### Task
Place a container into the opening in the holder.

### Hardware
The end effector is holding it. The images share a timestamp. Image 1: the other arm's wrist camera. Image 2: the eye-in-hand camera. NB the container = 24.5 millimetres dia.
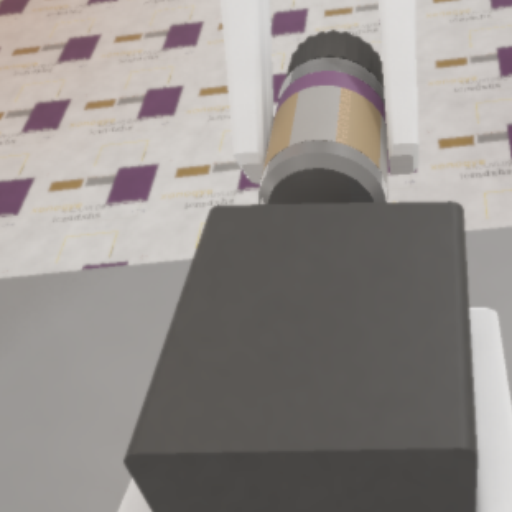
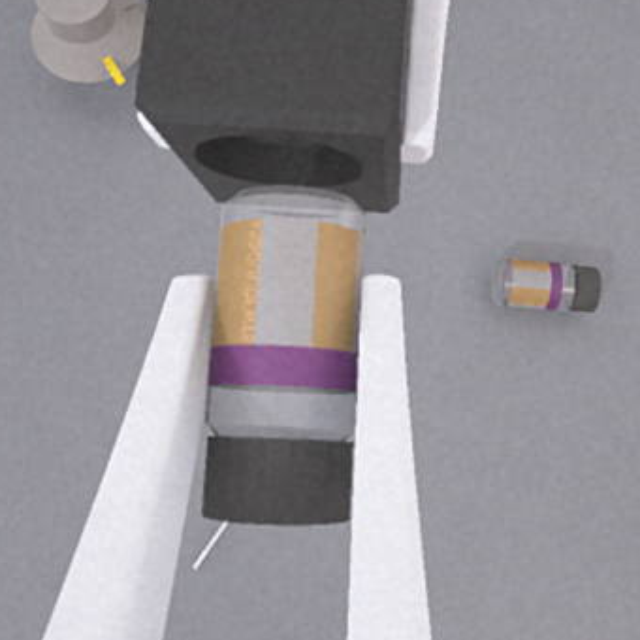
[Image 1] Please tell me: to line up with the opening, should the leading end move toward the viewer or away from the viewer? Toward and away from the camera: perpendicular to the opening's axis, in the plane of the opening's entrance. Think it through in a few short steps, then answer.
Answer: Image 1: leading end at [322, 212], opening at [351, 286]
Image 2: leading end at [296, 202], opening at [279, 164]
Let g be the gap along the axis, d the offset away from image 1's camera, and s the offset to the right in image 1
s ≈ -7.2 mm
In image 1 it looks 13.5 mm out along the axis: 0.7 g - 0.72 d - 0.03 s = 13.5
In image 2 it looks 6.2 mm out along the axis: 0.96 g + 0.26 d + 0.1 s = 6.2
Solving: g = 9.7 mm, d = -9.1 mm
=> Away
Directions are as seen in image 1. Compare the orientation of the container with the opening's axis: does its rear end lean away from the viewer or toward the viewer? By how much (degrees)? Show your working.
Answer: Leading end at [322, 212]
50 mm back along its center line: [337, 79]
If it were straight, that would be at [343, 82]
The difference has a component of 2.2 px toward the viewer
At about 3.82 px/mm, that's 2.2 / 3.82 = 0.6 mm
Its rear end leans asin(0.6 / 50) = 1° that way, so its leading end points away from the viewer
=> 1° toward
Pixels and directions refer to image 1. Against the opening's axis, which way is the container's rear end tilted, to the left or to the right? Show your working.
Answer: Leading end at [322, 212]
50 mm back along its center line: [337, 79]
If it were straight, that would be at [343, 82]
The difference has a component of 6.8 px to the left
At about 4.26 px/mm, that's 6.8 / 4.26 = 1.6 mm
Its rear end leans asin(1.6 / 50) = 2° that way, so its leading end points to the right
=> Left
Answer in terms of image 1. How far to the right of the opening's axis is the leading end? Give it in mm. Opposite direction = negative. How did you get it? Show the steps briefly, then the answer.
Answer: Leading end at [322, 212], opening at [351, 286]
Gap along the axis ≈ 9.7 mm
Pushed straight in, it lands at [317, 245]
Its miss has a component of 39.4 px to the left
Scale that way ≈ 5.44 px/mm
Offset = 39.4 / 5.44 = 7.2 mm
=> -7.2
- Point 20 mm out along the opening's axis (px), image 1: [358, 221]
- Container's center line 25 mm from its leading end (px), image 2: [286, 350]
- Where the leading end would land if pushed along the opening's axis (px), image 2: [301, 147]
